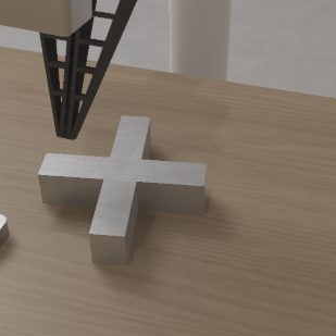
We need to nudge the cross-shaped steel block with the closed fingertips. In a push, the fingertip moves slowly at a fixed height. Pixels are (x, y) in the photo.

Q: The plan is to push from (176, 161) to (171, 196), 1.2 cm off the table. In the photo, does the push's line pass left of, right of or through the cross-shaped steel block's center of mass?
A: Right of it

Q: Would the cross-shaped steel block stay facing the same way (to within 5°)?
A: No
